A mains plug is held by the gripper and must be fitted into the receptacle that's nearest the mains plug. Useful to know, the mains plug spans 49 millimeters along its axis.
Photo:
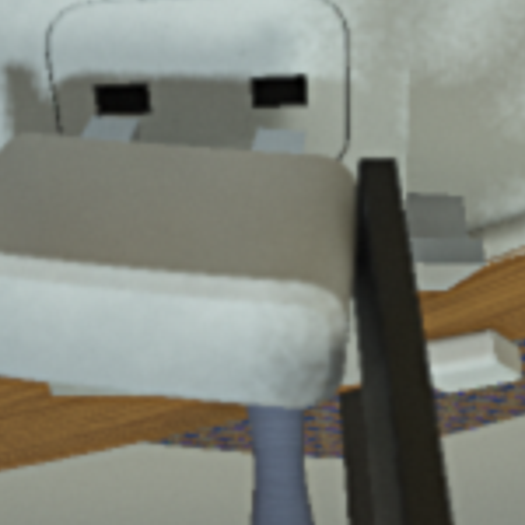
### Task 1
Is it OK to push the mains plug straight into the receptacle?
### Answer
No. Swing the mains plug's rear end 8 deg right and 13 deg farther from the camera, pivoting on its tip. Turn it 3 deg counterclockwise, as seen from its rear end. Move the mains plug 1.3 mm farther from the camera. Then slide it straight in.

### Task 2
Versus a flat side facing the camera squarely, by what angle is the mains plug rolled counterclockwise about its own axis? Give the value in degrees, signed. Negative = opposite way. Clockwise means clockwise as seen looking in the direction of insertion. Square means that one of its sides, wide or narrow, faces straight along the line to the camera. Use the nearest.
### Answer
18
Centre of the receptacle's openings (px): (200, 96)
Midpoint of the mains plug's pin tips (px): (198, 136)
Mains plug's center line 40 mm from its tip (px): (138, 293)
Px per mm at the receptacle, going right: 7.2
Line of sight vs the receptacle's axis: 36 deg
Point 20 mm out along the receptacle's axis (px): (199, 188)

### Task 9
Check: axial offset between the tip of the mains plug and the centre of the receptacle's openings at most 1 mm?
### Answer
No
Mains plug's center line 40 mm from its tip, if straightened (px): (195, 363)
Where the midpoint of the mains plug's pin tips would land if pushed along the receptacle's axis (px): (199, 88)
